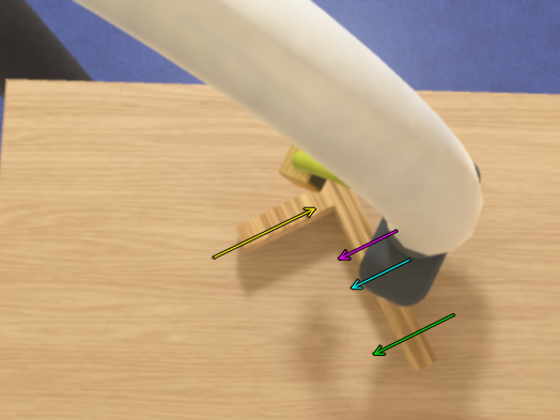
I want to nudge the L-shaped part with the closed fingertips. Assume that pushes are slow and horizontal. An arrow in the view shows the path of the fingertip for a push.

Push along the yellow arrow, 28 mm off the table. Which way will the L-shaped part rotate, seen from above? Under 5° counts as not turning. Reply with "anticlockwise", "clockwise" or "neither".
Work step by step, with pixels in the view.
The push goes from [213, 257] to [314, 208].
In the view, it goes mostly right.
The center of mass is at [348, 255].
The push's line passes above the center of mass.
Pushing right, above the center of mass, turns it clockwise.
Answer: clockwise
